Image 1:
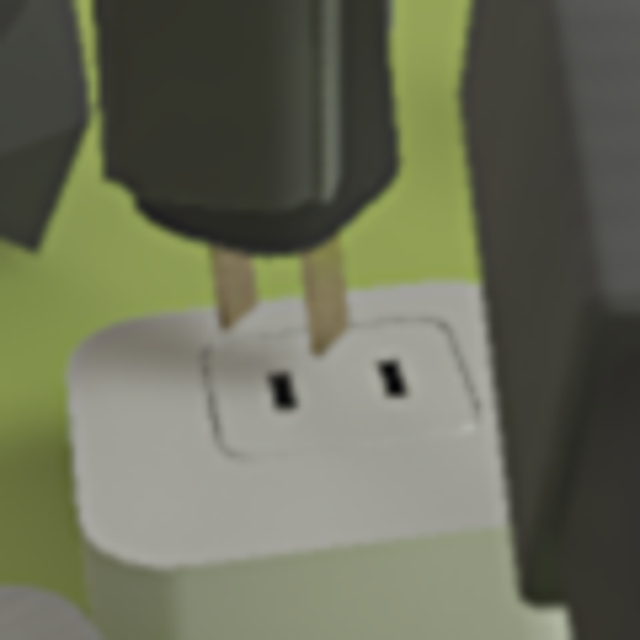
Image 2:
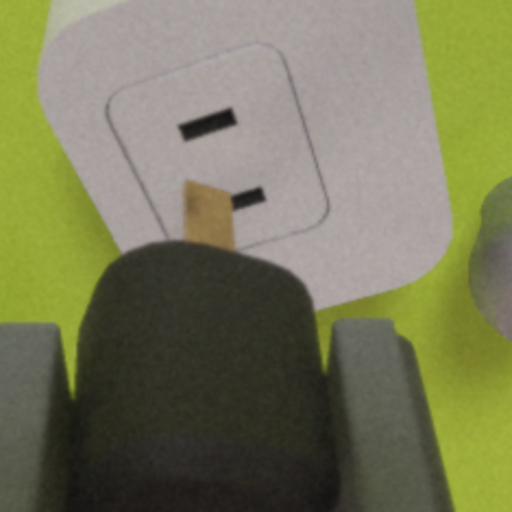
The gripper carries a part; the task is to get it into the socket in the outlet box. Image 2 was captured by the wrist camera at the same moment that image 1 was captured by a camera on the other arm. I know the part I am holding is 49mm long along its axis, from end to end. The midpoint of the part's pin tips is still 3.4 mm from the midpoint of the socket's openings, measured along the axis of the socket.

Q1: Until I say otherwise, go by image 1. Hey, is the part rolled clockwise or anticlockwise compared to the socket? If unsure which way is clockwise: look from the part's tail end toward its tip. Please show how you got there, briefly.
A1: Across its tip, its midline runs from (234, 317) to (336, 346)
Matched to the socket, that would run from (224, 341) to (345, 321)
So it's rolled about 41° clockwise
So: clockwise
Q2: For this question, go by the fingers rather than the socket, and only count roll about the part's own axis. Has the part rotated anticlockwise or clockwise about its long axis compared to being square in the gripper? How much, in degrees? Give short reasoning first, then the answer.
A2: Across its tip, its midline runs from (234, 317) to (336, 346)
Square in the fingers, that would run from (225, 329) to (344, 333)
So it's rolled about 21° clockwise
So: clockwise, 21 degrees
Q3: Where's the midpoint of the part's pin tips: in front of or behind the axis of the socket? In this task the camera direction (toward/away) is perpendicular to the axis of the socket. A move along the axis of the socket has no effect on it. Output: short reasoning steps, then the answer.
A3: Image 1: tip at (284, 331), socket at (337, 384)
Image 2: tip at (189, 223), socket at (223, 164)
Let g be the gap along the axis, d the offset away from image 1's camera, and s the offset to the right in image 1
s ≈ -5.8 mm
In image 1 it looks 6.2 mm out along the axis: 0.82 g + 0.57 d + 0.01 s = 6.2
In image 2 it looks -5.2 mm across the axis (right is positive): -0.99 d - 0.15 s = -5.2
Solving: g = 3.4 mm, d = 6.1 mm
So: behind
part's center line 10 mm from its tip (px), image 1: (275, 257)
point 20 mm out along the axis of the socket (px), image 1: (331, 231)
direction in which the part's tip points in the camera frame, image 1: [0.10, 0.90, 0.42]
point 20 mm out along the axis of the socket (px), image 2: (230, 261)
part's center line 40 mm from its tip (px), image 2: (199, 463)
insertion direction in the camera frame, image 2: [-0.04, -0.77, 0.64]
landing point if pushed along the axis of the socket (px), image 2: (189, 208)
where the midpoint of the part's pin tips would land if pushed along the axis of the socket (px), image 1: (286, 356)
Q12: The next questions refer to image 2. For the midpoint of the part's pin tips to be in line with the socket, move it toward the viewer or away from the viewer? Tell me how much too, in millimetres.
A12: toward, 6.8 mm
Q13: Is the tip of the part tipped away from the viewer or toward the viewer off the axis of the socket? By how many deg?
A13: toward, 3 degrees
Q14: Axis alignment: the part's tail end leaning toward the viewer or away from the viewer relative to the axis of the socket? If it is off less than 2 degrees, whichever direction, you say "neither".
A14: away
